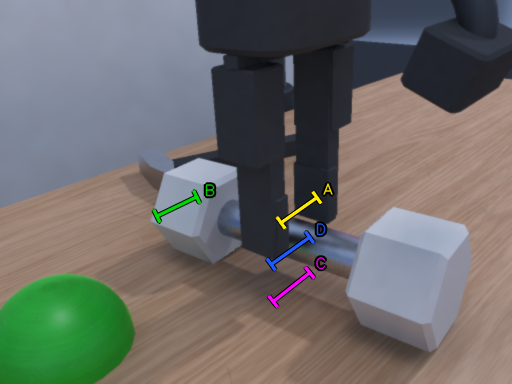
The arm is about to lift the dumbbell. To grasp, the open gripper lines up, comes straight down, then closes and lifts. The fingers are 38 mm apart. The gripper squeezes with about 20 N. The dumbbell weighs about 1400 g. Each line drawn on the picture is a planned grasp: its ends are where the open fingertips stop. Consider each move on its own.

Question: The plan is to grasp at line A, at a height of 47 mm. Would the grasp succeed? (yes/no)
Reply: no

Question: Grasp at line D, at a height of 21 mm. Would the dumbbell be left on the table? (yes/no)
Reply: no
